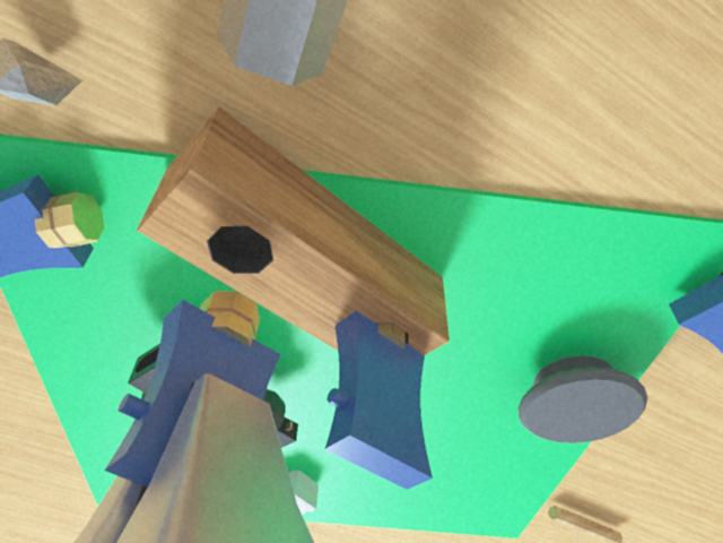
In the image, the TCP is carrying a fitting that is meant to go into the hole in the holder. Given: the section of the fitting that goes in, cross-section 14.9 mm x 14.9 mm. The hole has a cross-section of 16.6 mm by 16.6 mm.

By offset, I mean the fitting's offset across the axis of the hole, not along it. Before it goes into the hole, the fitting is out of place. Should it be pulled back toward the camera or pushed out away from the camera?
Pulled back

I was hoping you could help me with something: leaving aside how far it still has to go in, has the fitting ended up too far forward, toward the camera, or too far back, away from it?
back
